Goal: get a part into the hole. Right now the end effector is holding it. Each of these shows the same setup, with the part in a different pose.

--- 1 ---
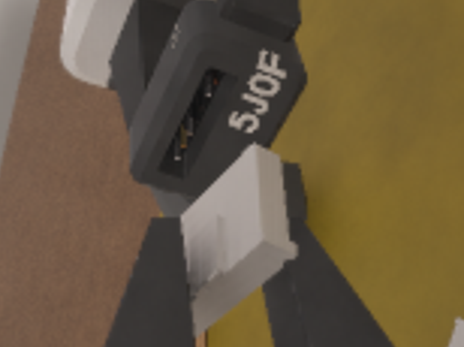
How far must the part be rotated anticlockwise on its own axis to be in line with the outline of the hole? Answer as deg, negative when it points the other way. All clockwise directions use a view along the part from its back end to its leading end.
10.2

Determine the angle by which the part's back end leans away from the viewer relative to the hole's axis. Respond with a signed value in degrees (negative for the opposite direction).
7.4

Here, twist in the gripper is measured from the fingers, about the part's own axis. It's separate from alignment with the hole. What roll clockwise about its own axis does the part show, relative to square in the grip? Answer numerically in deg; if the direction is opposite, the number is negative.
29.2

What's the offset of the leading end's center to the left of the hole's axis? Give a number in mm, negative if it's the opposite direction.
-3.2

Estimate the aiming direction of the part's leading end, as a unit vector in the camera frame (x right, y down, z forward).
[0.05, -0.80, 0.60]

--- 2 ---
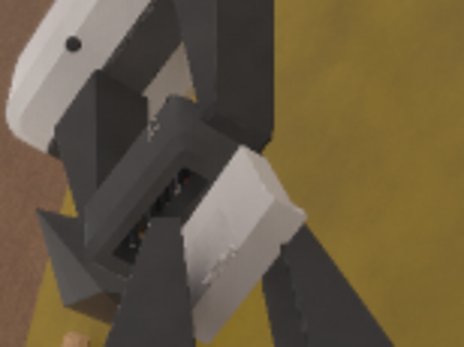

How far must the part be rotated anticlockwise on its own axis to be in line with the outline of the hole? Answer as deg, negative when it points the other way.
-1.8

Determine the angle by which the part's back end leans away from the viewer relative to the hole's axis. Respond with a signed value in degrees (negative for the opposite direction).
-6.8

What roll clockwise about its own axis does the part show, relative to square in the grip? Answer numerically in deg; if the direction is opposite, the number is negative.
30.7

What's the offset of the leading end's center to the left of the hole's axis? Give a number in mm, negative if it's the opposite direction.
-9.9

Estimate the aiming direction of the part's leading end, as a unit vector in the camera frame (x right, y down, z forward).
[-0.10, -0.55, 0.83]

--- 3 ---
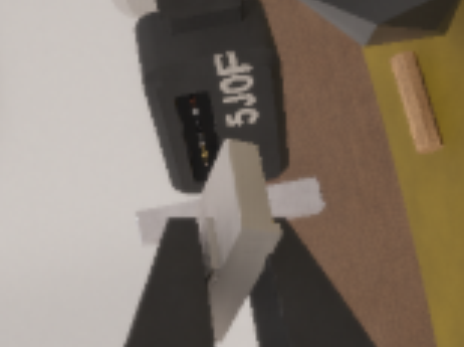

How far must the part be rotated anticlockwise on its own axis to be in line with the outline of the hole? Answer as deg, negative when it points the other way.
26.9

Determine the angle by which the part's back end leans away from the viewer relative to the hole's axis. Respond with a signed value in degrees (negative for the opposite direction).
-10.5

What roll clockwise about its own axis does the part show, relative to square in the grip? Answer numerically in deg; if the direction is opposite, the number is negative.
13.4

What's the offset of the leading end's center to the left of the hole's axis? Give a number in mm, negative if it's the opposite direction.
-1.0

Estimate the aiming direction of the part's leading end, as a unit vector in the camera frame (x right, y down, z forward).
[-0.03, -0.76, 0.65]

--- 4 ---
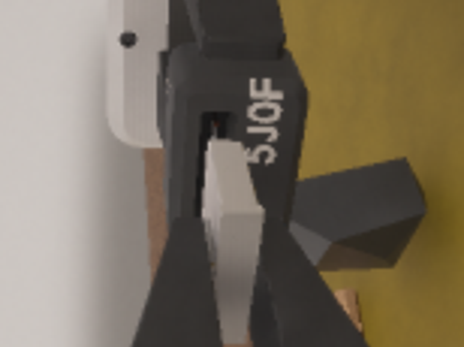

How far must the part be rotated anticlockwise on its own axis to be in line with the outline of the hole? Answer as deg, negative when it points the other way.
0.0

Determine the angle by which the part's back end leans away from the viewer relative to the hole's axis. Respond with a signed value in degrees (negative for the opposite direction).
0.0

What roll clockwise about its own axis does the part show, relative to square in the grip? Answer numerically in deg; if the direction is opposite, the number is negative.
0.0

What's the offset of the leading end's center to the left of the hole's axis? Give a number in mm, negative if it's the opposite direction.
0.0

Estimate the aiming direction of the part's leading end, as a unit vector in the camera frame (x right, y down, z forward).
[-0.02, -0.66, 0.75]

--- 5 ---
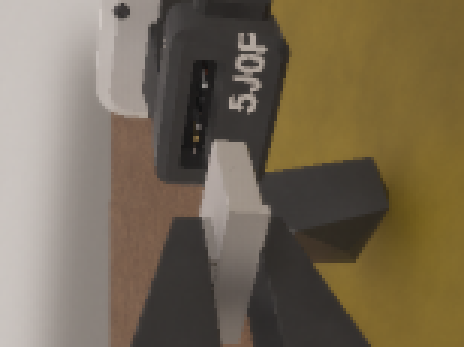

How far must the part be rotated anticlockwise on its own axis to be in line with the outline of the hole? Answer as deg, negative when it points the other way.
0.0

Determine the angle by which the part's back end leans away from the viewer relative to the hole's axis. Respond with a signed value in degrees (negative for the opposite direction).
0.2

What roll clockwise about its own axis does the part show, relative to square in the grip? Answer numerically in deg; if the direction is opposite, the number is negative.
4.5

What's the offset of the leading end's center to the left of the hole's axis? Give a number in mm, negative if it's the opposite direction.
-0.2

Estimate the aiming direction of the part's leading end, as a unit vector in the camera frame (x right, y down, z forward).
[-0.03, -0.66, 0.75]

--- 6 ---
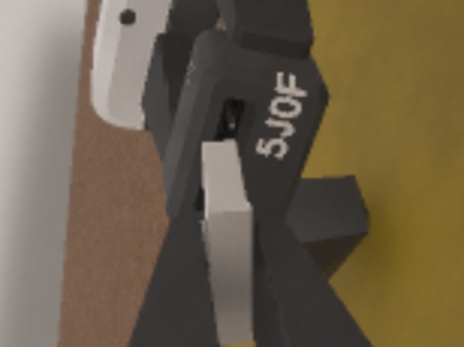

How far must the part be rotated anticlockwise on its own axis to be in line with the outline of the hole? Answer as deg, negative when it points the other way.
-16.2

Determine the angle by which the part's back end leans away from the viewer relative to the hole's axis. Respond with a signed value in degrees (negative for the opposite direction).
-2.3

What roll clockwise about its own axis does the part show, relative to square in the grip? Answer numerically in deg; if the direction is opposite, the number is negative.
-6.2

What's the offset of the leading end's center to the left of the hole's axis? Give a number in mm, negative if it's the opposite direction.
2.0

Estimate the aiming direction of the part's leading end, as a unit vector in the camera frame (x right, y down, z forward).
[0.01, -0.65, 0.76]

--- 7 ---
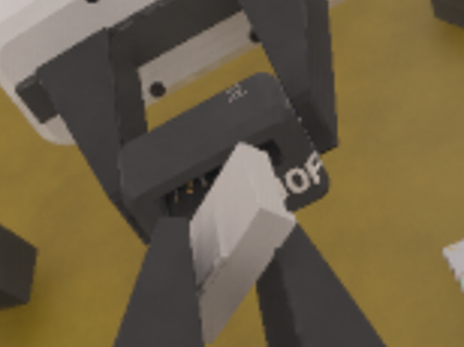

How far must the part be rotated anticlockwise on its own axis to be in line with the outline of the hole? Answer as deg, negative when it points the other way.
-33.8

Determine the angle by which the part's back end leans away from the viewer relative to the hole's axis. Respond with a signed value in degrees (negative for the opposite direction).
-1.6

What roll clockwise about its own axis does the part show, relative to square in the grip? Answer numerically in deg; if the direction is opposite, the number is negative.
24.2

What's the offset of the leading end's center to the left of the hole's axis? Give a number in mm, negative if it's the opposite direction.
1.2

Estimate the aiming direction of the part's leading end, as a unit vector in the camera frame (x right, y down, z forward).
[-0.03, -0.63, 0.78]

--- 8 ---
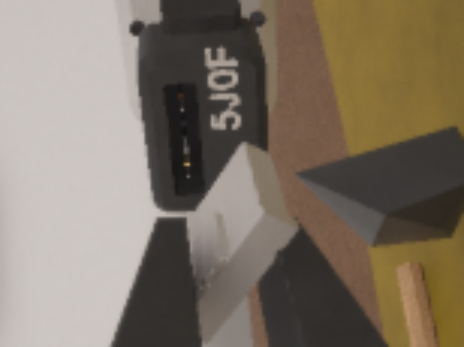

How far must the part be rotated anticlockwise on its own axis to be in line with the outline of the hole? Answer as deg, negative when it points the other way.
33.6

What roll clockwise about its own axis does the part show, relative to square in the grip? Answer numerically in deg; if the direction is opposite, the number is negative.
26.3

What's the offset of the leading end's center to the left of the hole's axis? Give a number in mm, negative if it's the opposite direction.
-5.2

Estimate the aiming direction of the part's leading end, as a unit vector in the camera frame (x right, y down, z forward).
[-0.02, -0.66, 0.75]
